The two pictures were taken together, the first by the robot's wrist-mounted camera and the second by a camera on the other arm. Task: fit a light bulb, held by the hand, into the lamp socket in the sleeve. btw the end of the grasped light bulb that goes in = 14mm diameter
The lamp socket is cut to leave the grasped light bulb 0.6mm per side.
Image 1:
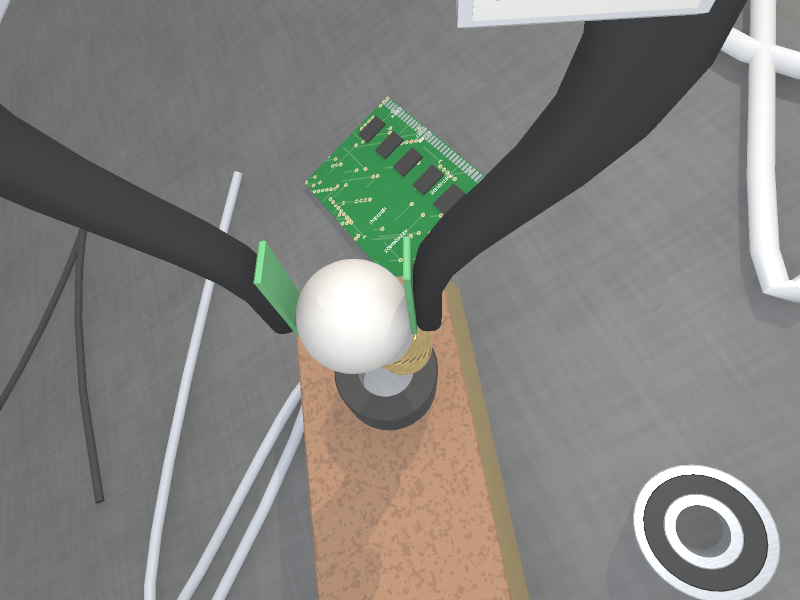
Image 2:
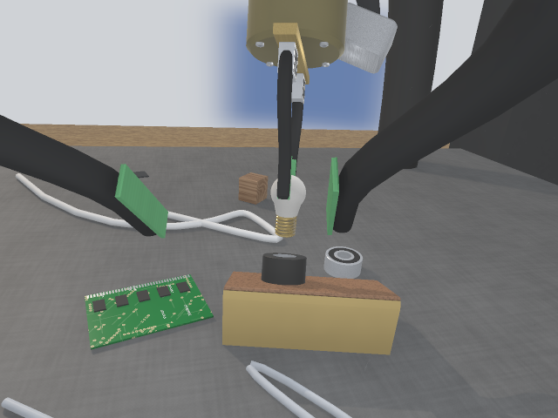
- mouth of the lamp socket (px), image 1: (385, 368)
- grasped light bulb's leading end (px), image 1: (406, 348)
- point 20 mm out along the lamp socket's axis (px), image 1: (379, 347)
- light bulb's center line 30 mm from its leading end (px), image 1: (350, 314)
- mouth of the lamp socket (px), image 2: (284, 255)
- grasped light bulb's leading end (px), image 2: (285, 233)
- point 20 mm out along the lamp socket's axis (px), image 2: (286, 224)
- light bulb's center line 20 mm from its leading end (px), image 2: (287, 205)
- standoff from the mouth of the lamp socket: 14 mm
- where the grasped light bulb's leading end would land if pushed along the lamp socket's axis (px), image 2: (283, 254)
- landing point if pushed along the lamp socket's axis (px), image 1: (408, 363)
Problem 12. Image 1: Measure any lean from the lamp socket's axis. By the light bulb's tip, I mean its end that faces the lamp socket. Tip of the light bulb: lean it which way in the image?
Left
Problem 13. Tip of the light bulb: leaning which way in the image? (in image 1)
Right
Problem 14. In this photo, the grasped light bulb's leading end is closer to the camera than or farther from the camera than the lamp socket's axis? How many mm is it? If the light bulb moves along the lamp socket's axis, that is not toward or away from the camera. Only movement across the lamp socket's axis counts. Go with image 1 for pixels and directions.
0 mm
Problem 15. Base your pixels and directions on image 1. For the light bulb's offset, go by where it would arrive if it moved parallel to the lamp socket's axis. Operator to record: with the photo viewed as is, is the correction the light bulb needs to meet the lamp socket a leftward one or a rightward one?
Leftward
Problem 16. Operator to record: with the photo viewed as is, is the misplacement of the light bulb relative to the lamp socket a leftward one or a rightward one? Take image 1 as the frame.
Rightward
